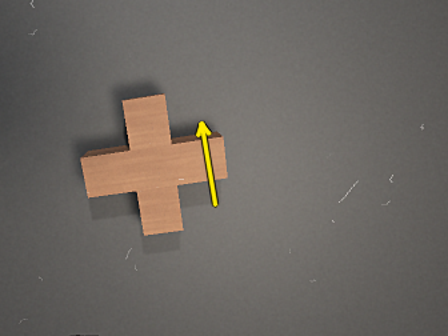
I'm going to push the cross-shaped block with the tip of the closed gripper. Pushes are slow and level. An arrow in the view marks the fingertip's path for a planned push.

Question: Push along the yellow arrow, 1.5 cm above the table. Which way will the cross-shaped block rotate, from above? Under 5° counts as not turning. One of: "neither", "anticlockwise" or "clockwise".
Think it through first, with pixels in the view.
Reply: The push goes from [215, 204] to [201, 123].
In the view, it goes mostly up.
The center of mass is at [154, 163].
The push's line passes right of the center of mass.
Pushing up, right of the center of mass, turns it counterclockwise.
Answer: anticlockwise
